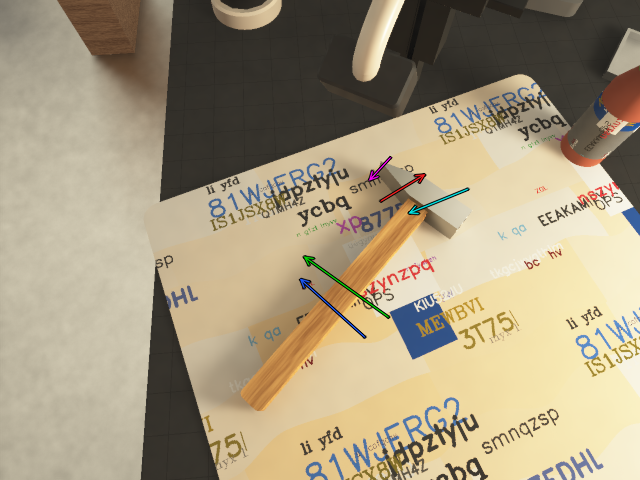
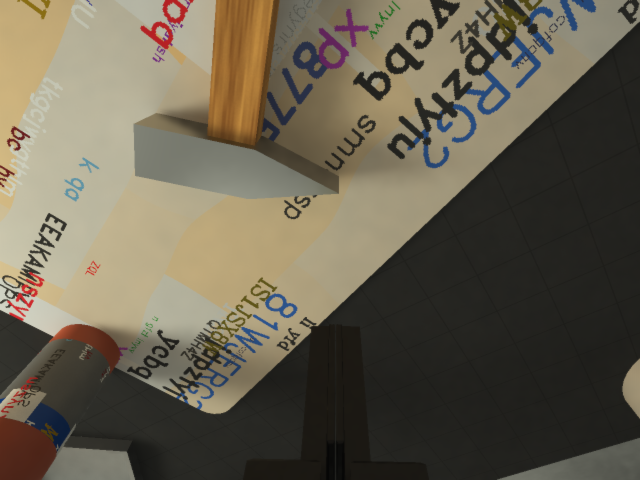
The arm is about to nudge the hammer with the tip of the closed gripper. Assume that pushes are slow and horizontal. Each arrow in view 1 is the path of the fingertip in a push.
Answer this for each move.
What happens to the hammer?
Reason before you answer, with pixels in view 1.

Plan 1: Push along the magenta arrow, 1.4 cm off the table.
Center of mass: (416, 213)
Path: (390, 157) to (369, 179)
Looking along the push, its line passes 5.9 cm right of the center of mass.
Pushing on the right turns it counterclockwise.
Answer: It slides, and turns counterclockwise by about 25° (seen from above).
